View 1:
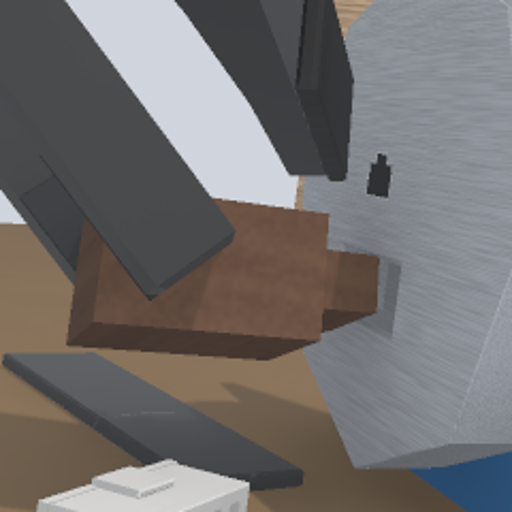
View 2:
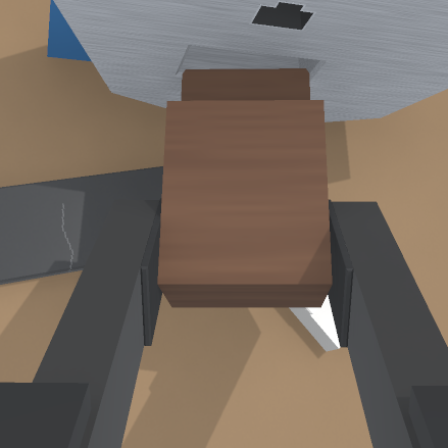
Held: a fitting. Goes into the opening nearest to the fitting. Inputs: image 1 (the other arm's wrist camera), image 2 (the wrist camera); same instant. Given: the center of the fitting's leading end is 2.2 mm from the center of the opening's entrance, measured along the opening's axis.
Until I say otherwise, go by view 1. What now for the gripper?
Swing the fitting's back end 2.9 deg nearer to the camera, pivoting on its tip. Roll it 18.1 deg clockwise, as seen from its back end. Shift the fitting 2 mm toward the top of the picture. Then guide it straight in.
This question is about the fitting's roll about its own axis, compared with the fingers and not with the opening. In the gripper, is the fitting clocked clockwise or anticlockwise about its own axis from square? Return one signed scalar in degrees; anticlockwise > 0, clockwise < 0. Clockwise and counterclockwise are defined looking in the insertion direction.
1.6
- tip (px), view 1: (352, 296)
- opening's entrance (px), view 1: (364, 287)
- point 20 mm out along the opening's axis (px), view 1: (277, 281)
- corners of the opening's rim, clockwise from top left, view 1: (341, 246), (399, 265), (390, 334), (332, 306)
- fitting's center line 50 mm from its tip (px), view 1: (119, 272)
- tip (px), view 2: (246, 80)
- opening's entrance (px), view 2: (249, 68)
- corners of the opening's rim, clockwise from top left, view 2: (191, 47), (321, 62), (300, 87), (179, 75)
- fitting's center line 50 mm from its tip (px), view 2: (245, 270)
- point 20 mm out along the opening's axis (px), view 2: (253, 140)
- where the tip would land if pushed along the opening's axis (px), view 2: (245, 72)
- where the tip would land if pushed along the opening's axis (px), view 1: (362, 297)
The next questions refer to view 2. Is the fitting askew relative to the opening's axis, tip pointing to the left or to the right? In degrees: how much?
right, 2.5 deg
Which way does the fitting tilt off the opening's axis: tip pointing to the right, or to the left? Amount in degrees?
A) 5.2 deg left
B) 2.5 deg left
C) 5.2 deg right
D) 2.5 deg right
D
